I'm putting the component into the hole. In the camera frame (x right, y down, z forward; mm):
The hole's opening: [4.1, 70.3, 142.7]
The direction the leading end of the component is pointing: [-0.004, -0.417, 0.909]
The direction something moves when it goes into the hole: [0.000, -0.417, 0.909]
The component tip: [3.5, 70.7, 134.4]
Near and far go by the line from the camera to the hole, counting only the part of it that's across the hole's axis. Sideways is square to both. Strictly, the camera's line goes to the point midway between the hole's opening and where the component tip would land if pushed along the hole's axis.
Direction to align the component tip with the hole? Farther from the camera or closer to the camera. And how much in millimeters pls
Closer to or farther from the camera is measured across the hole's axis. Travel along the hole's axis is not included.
3.1 mm farther
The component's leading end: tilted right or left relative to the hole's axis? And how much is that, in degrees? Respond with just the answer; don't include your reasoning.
0°
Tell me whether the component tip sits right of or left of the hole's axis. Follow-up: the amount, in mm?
0.6 mm left
